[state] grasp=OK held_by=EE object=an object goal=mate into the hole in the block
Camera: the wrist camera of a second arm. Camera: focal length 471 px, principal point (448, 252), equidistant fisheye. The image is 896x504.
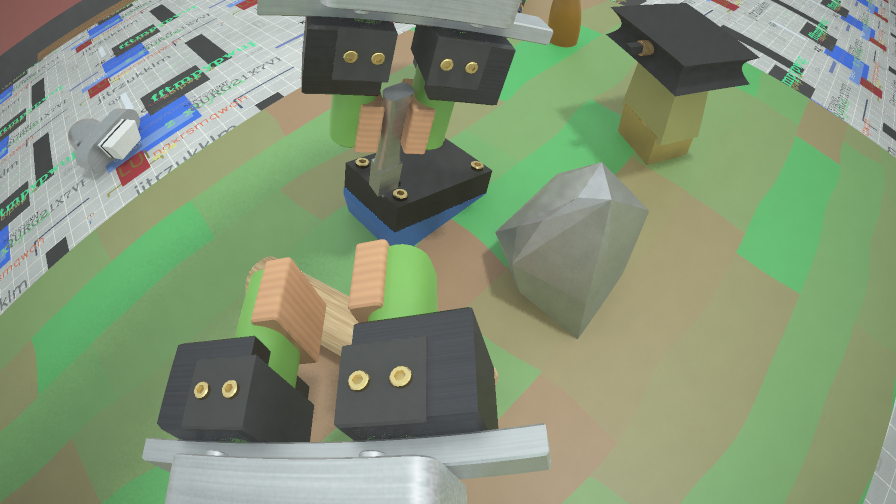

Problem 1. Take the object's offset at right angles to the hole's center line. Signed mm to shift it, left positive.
-5.1 mm

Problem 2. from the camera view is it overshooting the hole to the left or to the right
to the left

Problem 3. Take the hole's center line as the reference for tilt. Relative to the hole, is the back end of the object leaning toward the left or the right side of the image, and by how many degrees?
Toward the right side, 2 degrees

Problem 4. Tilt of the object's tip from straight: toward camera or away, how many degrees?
Away, 20°

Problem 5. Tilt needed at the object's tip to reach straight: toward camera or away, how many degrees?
Toward, 20°

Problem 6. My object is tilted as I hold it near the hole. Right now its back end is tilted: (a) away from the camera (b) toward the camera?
b

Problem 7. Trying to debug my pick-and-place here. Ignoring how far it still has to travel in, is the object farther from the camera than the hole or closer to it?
Closer

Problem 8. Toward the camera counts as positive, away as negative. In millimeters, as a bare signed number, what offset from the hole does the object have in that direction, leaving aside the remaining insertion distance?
9.6

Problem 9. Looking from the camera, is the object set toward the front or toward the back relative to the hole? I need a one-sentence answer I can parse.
It is set toward the front.
